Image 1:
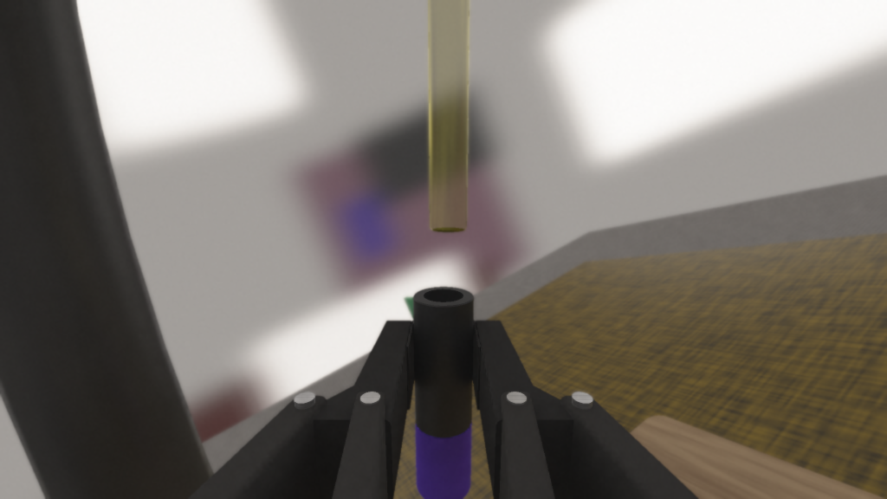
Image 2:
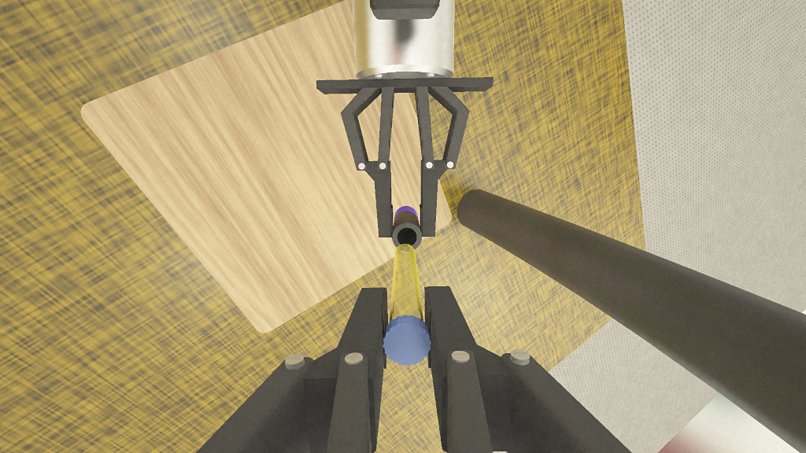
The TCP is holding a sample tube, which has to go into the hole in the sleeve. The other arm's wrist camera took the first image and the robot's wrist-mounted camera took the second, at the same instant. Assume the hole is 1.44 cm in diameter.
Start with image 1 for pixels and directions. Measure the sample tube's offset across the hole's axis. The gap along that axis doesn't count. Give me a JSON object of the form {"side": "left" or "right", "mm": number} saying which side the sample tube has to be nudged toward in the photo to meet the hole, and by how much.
{"side": "left", "mm": 1.7}

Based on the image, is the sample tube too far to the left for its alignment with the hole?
No

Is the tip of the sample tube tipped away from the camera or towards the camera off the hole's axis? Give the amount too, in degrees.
0°

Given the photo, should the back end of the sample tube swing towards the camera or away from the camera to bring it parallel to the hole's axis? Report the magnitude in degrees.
0°

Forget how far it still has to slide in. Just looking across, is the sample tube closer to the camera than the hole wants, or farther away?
farther away

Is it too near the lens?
No
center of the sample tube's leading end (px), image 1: (448,229)
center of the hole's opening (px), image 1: (443,295)
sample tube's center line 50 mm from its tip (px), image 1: (448,80)
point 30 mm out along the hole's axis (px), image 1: (443,211)
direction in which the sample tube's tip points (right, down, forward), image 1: [0.00, 0.98, 0.21]
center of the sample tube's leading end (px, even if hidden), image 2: (404,253)
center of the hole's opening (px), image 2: (407,237)
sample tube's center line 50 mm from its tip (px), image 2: (405,280)
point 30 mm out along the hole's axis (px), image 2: (407,248)
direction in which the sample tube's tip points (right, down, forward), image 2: [0.00, -0.21, 0.98]
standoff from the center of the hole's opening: 23.0 mm
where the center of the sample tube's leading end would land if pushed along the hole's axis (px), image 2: (404,243)
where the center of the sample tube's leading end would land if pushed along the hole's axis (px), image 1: (448,291)
